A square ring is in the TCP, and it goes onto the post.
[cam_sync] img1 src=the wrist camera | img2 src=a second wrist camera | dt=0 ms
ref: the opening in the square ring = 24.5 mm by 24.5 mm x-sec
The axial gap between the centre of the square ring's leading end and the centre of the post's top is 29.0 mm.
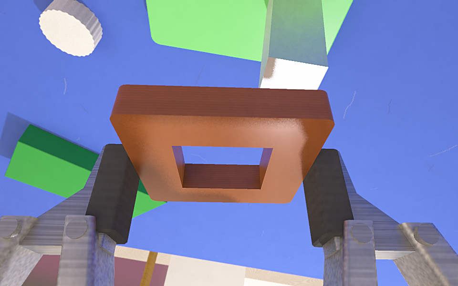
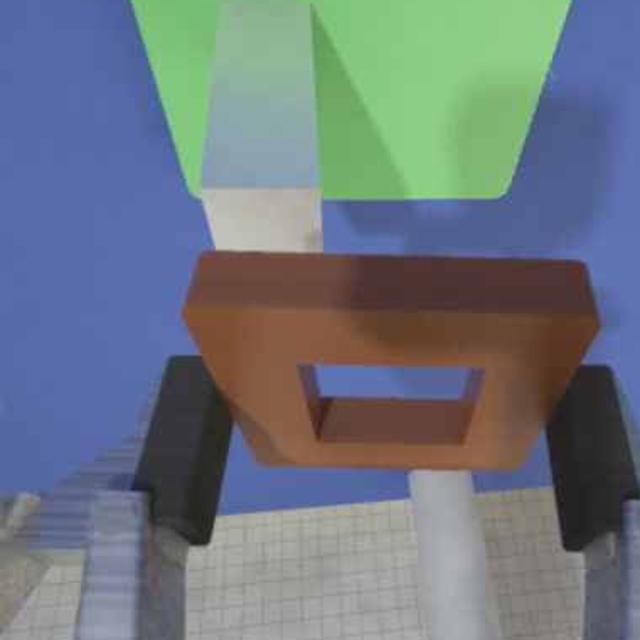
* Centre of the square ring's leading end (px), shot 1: (222, 144)
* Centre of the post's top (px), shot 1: (289, 84)
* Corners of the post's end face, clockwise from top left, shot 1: (268, 56), (328, 67), (308, 107), (257, 98)
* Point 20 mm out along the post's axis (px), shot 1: (289, 129)
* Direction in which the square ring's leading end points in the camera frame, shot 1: [0.01, -0.84, 0.55]
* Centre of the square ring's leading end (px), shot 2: (392, 360)
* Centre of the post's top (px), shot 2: (267, 231)
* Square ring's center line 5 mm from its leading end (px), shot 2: (391, 388)
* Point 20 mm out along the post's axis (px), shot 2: (265, 321)
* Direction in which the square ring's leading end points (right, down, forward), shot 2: [0.01, -0.84, 0.55]
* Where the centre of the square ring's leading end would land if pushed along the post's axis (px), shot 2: (375, 225)
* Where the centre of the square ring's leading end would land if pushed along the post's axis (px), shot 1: (234, 77)
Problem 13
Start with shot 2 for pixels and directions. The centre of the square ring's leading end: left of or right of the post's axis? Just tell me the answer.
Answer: Right
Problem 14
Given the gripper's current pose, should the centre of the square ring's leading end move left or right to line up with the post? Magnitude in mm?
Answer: Left, 19.5 mm
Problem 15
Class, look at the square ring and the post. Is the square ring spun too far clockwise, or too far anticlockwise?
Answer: anticlockwise
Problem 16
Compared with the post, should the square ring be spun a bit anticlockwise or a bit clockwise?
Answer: clockwise
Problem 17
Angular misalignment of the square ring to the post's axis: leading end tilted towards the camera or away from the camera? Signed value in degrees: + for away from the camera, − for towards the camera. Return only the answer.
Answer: 1
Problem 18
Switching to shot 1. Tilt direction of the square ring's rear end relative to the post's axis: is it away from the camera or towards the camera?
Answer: Away
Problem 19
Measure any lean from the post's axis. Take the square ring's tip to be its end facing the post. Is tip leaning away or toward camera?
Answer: toward
